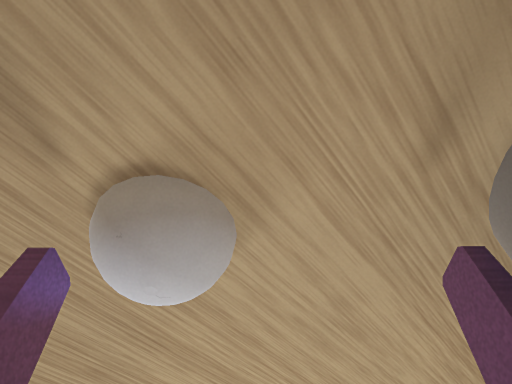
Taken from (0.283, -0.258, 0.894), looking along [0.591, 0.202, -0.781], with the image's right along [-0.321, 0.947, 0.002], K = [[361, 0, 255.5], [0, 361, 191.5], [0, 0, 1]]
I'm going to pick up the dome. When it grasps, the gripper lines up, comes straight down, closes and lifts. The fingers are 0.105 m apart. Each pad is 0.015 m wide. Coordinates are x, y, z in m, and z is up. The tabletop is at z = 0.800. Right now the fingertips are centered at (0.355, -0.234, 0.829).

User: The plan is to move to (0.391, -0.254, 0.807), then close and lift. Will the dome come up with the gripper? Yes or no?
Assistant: Yes

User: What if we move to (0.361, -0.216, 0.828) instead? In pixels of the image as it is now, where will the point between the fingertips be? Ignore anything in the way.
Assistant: (306, 287)

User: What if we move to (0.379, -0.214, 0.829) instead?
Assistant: (289, 322)

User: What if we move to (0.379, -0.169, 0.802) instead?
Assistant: (387, 282)
